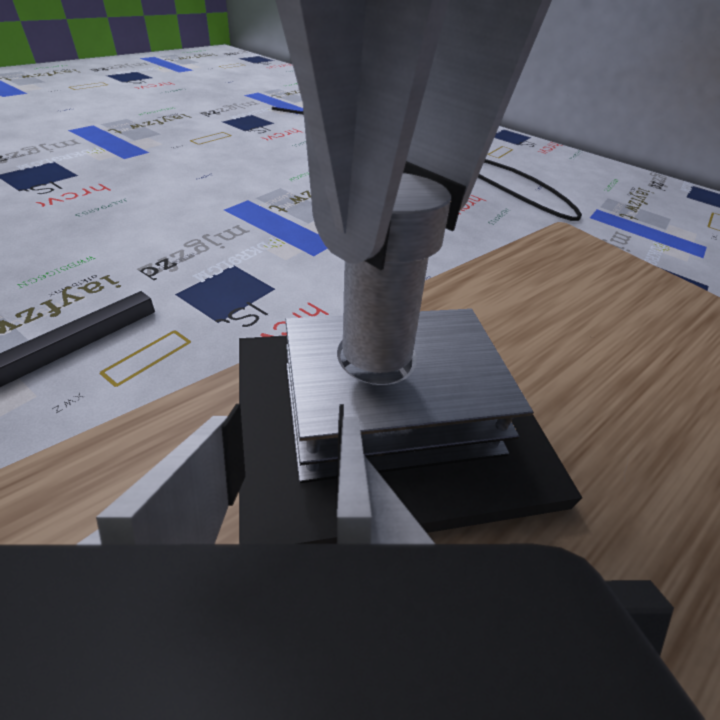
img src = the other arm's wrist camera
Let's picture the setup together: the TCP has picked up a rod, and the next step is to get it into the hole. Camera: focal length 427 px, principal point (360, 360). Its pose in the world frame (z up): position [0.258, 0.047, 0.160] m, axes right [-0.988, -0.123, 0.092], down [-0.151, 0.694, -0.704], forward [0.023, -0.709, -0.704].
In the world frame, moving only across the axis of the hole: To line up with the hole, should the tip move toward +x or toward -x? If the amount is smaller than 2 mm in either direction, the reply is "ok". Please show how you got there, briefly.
Move to the right ≈ 0.1 mm, along [-1.00, 0.02, 0.00]
Move away from the viewer ≈ 10.5 mm, along [-0.02, -1.00, 0.00]
x: 0.1 × -1.0 + 10.5 × -0.02 = -0.3 mm
Answer: ok
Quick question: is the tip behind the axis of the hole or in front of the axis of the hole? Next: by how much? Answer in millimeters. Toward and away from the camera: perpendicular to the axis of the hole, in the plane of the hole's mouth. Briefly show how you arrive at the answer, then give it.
Tip at (377, 349), hole at (377, 354)
Gap along the axis ≈ 13.0 mm
Pushed straight in, it lands at (373, 373)
Its miss has a component of 18.7 px toward the viewer
Scale that way ≈ 1.78 px/mm
Offset = 18.7 / 1.78 = 10.5 mm
Answer: in front, 10.5 mm
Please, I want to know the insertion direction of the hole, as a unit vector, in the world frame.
[0.00, 0.00, -1.00]
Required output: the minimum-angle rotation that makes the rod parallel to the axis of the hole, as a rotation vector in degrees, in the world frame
[-4, -3, 0]
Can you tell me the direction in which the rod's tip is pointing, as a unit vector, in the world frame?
[-0.06, 0.08, -1.00]
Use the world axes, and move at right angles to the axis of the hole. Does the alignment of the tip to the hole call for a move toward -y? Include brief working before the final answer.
Move to the right ≈ 0.1 mm, along [-1.00, 0.02, 0.00]
Move away from the viewer ≈ 10.5 mm, along [-0.02, -1.00, 0.00]
y: 0.1 × 0.02 + 10.5 × -1.0 = -10.5 mm
Answer: yes
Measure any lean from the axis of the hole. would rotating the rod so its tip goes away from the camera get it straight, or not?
yes
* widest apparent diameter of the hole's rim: 73 px
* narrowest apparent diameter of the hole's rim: 50 px
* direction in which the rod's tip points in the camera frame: [-0.04, 0.76, 0.64]
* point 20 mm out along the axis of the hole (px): (383, 316)
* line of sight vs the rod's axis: 51°
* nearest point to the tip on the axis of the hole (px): (381, 330)
